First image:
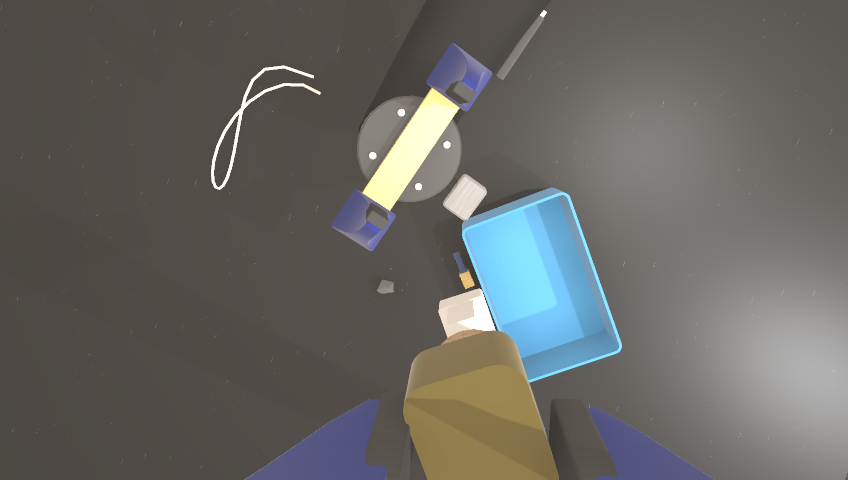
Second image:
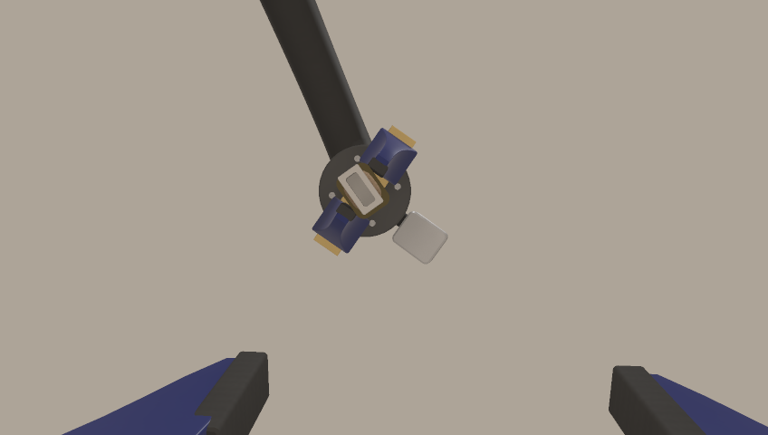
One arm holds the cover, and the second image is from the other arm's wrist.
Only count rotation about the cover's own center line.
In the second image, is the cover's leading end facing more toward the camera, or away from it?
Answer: Toward

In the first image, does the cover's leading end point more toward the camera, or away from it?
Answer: Away

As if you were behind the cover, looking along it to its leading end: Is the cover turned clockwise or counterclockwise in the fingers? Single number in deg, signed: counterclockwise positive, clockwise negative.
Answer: 20

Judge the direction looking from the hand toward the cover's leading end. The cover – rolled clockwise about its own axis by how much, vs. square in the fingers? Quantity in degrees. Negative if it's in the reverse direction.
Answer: -20

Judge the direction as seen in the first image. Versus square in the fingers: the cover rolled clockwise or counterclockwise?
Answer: Counterclockwise
